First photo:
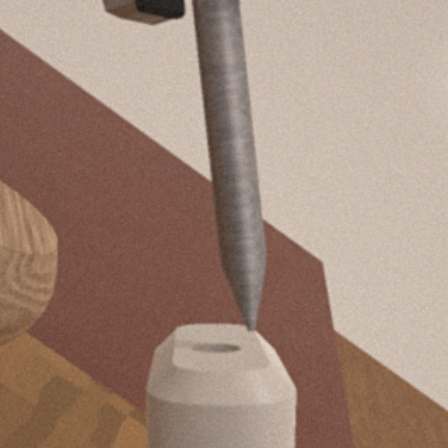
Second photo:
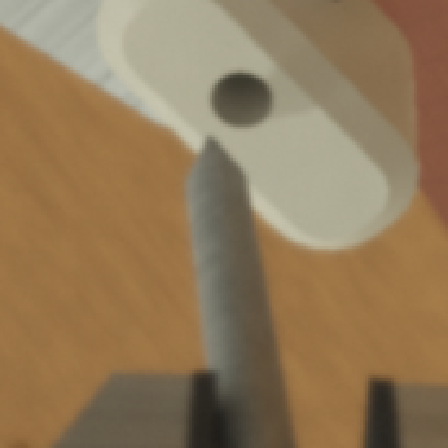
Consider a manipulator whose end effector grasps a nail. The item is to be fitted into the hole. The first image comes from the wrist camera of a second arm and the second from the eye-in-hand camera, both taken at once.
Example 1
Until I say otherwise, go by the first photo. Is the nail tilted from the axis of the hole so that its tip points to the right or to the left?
Right
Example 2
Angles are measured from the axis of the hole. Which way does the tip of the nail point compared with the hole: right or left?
Right
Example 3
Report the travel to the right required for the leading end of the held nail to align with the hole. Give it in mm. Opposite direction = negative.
-3
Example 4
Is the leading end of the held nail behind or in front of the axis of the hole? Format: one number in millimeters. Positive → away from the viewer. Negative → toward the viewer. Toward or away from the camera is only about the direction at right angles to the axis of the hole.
0
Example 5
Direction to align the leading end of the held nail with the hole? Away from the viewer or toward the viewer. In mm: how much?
0 mm
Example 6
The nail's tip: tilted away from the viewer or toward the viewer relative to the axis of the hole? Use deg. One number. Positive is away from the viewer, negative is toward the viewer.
-7
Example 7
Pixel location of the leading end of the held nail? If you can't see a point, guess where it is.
[251, 331]
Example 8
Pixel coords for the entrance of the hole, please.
[215, 347]
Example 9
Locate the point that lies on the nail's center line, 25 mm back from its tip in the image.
[223, 71]
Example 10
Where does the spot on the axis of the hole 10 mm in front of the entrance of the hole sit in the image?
[217, 244]
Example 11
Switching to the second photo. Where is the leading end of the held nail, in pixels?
[209, 138]
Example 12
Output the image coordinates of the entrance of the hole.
[241, 100]
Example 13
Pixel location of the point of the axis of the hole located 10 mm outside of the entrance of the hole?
[230, 165]
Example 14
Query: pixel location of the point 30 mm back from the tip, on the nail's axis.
[248, 392]
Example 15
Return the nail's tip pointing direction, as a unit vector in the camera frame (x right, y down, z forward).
[-0.09, -0.49, 0.87]
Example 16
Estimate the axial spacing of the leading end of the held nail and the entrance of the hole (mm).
2 mm
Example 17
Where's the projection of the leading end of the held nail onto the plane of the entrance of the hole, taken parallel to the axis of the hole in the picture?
[211, 128]
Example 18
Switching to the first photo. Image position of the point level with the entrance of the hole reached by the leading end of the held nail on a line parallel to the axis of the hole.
[250, 347]
